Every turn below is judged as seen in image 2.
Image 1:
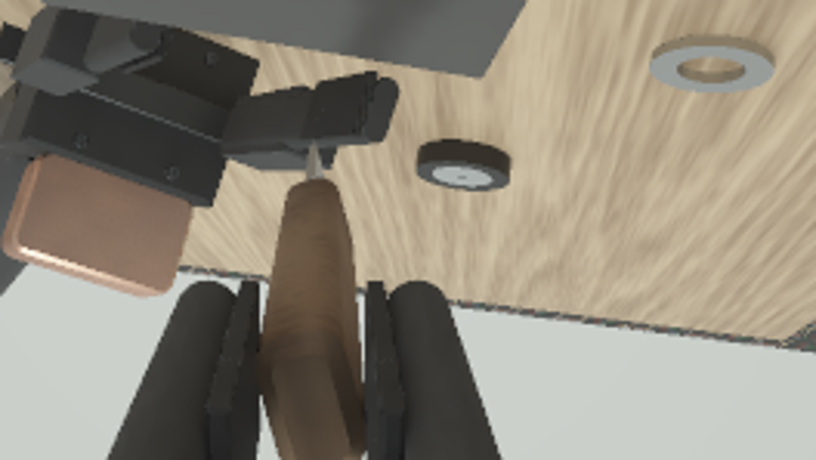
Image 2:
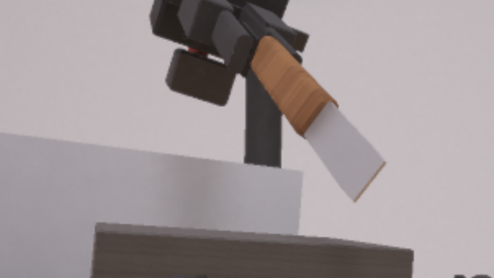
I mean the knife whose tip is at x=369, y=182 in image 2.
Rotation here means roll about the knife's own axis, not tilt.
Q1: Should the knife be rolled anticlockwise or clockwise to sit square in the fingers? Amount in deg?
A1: anticlockwise, 15°
